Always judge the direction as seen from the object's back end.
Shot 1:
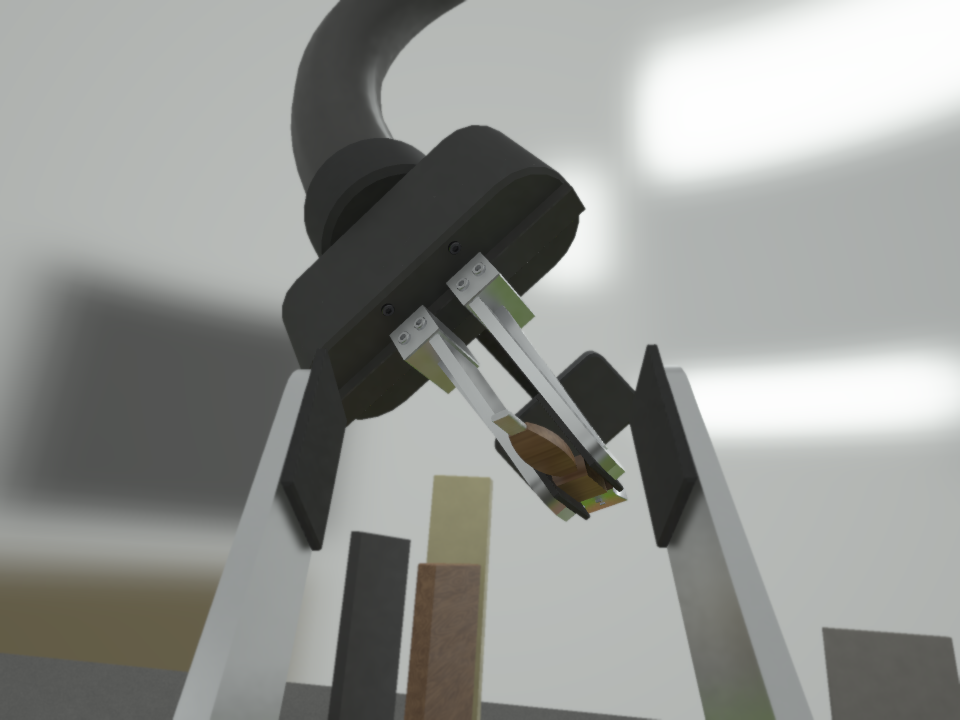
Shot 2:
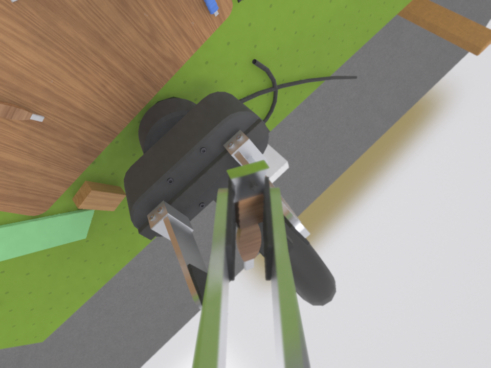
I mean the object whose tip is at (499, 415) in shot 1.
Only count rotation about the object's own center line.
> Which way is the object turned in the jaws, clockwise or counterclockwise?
counterclockwise
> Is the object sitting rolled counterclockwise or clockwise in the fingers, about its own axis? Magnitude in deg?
counterclockwise, 22 degrees
